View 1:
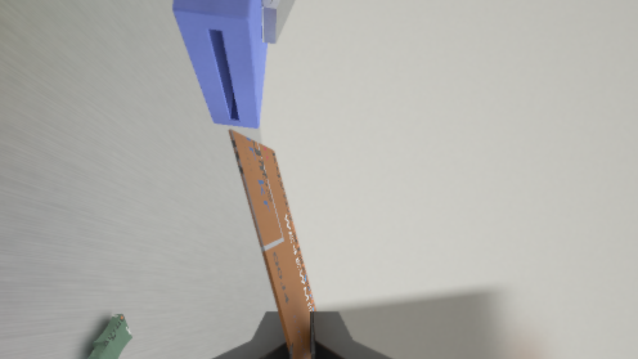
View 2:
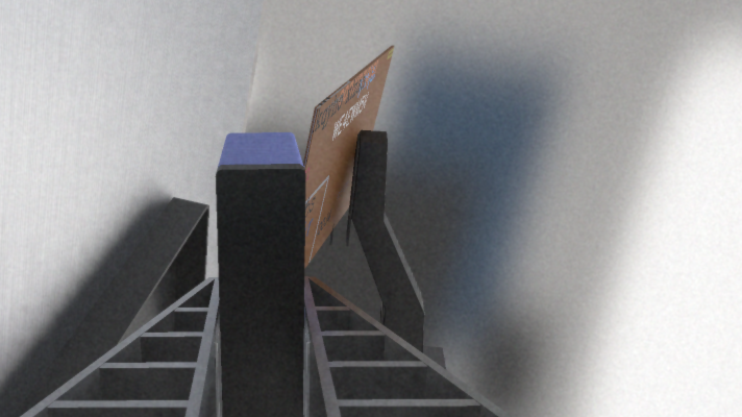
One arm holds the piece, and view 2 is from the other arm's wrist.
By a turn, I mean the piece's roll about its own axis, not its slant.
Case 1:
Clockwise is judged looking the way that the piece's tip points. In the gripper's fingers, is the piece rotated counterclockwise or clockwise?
counterclockwise
